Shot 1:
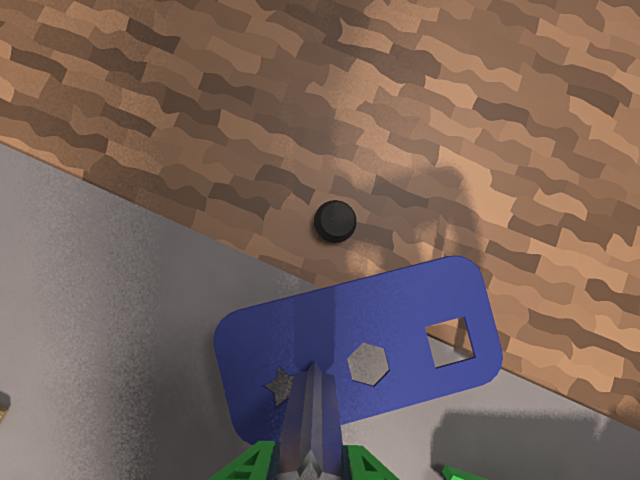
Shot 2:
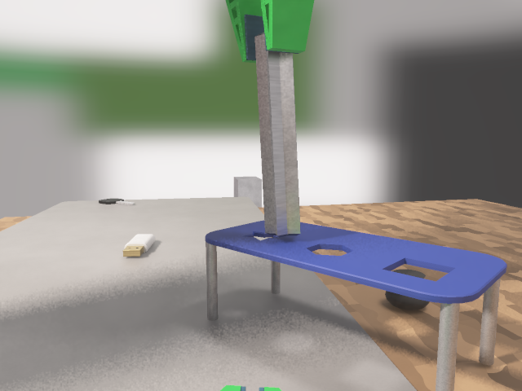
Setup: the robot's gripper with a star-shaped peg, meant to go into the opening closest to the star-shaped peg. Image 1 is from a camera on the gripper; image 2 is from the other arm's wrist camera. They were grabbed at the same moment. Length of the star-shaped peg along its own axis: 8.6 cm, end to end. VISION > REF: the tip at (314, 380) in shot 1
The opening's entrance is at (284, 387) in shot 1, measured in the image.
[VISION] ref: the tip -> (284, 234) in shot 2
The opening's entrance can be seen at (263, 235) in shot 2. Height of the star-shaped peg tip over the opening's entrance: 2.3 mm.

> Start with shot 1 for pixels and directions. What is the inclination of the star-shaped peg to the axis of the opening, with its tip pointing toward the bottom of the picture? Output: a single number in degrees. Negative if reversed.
-1

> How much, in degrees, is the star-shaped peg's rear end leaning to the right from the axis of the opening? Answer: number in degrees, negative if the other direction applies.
-4

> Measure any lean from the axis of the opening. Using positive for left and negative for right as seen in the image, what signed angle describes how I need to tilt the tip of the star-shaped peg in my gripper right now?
4°

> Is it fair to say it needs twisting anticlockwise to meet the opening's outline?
Yes

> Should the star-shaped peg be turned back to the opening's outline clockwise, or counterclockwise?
counterclockwise

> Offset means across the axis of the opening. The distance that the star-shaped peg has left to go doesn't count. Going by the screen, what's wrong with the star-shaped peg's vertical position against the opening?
It's high

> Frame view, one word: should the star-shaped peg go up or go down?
down
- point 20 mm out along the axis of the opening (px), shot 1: (283, 402)
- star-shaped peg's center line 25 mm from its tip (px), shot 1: (313, 400)
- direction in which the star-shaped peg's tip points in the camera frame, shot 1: [0.00, 0.04, 1.00]
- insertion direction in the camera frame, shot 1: [-0.07, 0.06, 1.00]
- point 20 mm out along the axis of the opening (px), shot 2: (262, 191)
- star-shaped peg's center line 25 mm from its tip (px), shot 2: (281, 177)
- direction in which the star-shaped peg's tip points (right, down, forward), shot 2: [0.05, 0.99, 0.09]
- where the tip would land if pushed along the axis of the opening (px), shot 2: (284, 239)
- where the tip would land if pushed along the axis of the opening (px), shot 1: (313, 378)

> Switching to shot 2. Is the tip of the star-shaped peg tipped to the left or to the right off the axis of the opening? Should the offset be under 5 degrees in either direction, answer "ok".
ok
